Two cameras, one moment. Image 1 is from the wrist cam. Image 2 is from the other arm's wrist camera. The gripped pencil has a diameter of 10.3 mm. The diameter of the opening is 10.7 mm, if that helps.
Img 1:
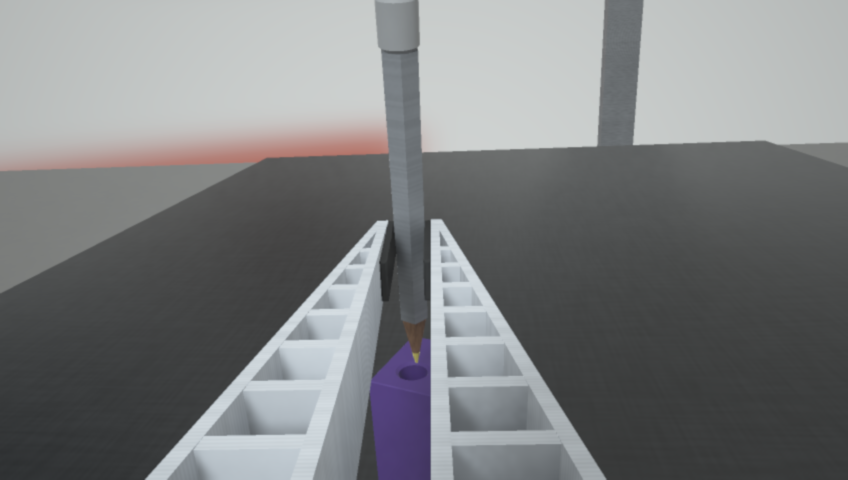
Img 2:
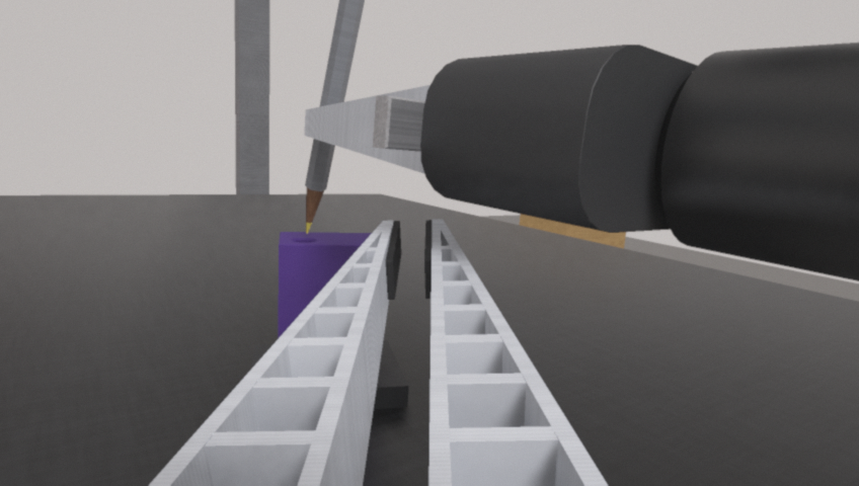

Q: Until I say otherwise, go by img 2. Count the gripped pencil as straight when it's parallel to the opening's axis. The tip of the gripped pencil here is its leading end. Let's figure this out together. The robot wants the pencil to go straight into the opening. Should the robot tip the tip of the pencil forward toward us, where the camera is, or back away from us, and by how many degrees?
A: Forward toward us, 15 degrees.
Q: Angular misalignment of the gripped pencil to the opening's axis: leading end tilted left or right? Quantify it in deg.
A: left, 9 degrees
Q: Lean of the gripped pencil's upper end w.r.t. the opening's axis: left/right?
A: right
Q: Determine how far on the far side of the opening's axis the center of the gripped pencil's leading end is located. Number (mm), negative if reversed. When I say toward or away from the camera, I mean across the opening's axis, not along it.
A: +1
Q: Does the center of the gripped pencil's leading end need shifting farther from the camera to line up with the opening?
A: no
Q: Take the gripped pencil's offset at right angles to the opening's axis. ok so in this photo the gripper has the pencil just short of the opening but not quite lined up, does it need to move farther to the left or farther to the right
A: farther to the left
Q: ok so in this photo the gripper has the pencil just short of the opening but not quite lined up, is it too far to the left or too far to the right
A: too far to the right
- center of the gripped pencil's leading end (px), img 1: (416, 361)
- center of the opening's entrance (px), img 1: (412, 370)
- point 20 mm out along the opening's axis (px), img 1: (409, 322)
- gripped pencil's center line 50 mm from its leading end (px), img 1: (410, 254)
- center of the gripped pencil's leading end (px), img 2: (306, 232)
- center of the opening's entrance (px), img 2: (304, 240)
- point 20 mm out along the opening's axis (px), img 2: (304, 199)
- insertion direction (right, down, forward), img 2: [-0.06, 0.98, 0.18]
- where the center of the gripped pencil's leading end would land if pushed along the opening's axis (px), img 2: (306, 239)
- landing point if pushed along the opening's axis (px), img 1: (417, 369)
